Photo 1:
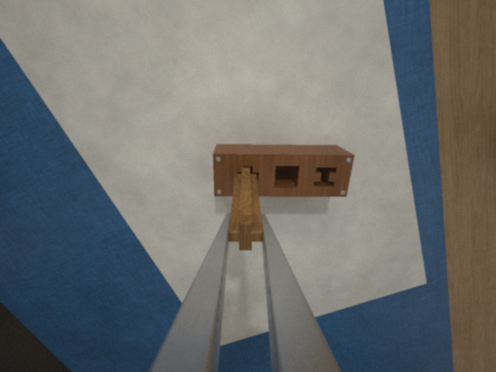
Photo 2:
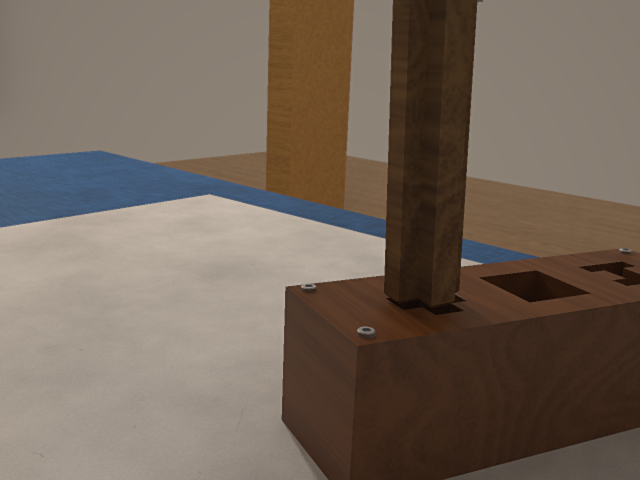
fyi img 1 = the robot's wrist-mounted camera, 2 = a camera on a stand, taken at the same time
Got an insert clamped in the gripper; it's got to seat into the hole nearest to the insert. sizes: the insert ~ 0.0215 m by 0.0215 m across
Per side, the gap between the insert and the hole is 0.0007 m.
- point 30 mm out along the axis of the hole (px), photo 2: [435, 202]
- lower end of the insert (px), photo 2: [421, 295]
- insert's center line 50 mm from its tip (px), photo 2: [429, 128]

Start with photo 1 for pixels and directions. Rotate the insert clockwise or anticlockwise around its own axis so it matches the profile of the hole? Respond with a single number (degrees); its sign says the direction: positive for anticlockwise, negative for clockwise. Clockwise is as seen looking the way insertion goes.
-0.9
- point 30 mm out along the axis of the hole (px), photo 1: [249, 187]

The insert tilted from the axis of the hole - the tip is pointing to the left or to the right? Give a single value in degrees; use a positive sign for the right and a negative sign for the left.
2.2

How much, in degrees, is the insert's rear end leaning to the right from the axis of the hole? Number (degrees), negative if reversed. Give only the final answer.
-2.2
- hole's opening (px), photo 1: [247, 176]
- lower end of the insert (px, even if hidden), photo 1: [245, 177]

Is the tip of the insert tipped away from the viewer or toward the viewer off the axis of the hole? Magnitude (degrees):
away, 0.5°
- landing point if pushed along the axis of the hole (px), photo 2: [421, 300]
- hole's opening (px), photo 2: [427, 299]
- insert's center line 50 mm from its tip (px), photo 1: [245, 197]
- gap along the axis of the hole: 1 mm
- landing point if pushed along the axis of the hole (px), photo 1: [245, 176]
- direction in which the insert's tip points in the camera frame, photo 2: [0.00, 0.96, 0.28]

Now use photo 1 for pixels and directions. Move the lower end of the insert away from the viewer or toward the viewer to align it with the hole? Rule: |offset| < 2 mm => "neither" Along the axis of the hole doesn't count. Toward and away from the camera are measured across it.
neither
